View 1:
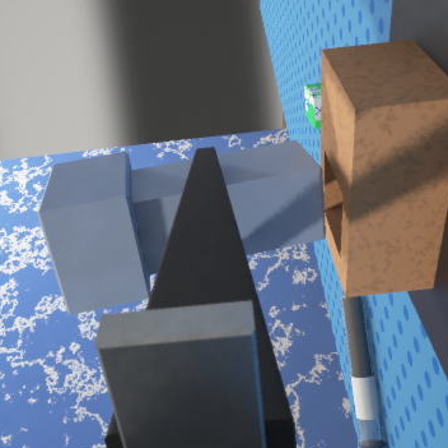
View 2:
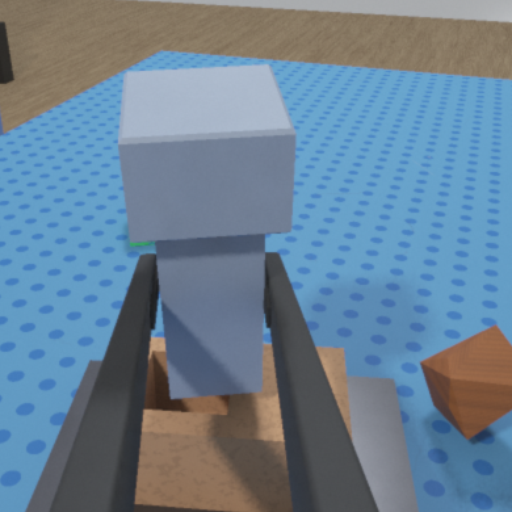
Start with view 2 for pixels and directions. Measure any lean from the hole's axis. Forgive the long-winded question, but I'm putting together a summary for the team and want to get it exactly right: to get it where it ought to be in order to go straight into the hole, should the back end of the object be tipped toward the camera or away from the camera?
Away
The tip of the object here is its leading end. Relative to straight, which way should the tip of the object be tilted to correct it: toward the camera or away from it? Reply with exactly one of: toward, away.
toward
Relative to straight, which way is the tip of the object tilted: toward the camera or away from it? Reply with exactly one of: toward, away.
away
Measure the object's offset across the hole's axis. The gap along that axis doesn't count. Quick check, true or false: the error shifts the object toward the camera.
True
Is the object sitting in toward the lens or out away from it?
in
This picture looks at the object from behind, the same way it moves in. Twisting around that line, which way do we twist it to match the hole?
Clockwise.
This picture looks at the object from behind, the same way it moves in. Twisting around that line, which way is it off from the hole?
Counterclockwise.
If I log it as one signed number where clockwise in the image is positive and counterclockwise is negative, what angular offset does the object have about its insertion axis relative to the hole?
-10°
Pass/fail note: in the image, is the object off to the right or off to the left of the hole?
Off to the right
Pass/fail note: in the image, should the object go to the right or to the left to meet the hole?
To the left
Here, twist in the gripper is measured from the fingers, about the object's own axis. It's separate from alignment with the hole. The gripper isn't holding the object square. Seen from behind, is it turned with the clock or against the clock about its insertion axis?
It's turned against the clock.
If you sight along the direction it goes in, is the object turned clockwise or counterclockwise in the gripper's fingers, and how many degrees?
Counterclockwise, 3 degrees
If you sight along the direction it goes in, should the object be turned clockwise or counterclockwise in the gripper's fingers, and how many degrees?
Clockwise, 3 degrees
